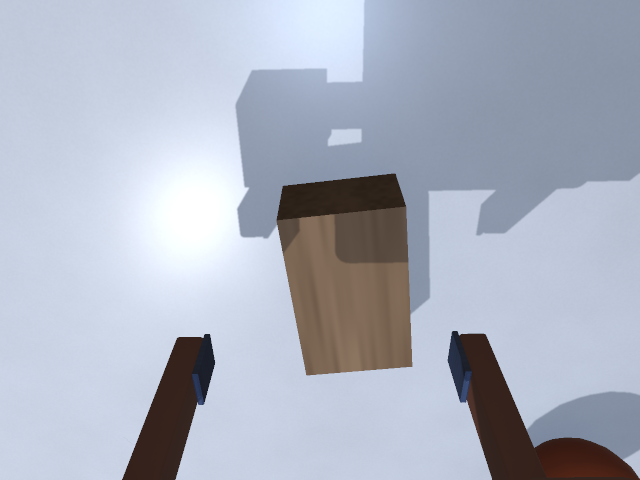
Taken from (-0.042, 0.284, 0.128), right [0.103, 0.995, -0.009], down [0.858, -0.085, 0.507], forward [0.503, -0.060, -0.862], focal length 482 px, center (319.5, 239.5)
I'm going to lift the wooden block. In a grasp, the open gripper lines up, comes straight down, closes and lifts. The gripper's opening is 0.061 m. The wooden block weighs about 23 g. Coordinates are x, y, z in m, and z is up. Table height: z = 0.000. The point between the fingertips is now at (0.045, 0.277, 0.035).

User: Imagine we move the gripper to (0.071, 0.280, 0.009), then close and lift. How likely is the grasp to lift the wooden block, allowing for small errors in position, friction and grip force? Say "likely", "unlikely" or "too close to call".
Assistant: too close to call

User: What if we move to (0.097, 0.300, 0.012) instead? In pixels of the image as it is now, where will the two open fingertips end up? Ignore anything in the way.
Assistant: (323, 406) and (497, 405)

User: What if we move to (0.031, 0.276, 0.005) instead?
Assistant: (221, 244) and (426, 241)
